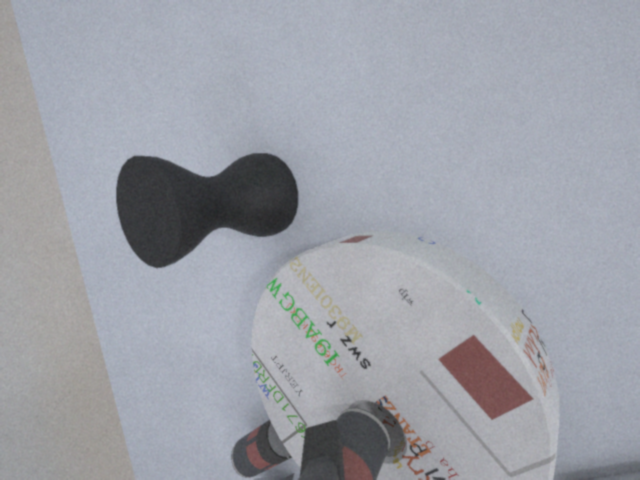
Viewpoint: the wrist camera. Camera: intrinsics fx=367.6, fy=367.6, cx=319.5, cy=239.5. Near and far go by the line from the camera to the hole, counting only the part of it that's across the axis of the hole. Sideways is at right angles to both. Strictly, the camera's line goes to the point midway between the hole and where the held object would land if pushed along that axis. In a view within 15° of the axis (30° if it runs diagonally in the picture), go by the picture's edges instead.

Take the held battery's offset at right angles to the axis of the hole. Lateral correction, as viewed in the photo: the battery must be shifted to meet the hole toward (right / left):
Right

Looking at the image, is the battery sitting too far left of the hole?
Yes

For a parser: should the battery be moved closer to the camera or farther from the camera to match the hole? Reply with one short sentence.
It should be moved closer to the camera.

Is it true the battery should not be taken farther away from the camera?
Yes

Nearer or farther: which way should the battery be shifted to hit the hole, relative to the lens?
Nearer

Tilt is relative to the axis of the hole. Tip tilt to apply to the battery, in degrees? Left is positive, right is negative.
-7°

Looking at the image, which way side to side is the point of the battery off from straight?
Left
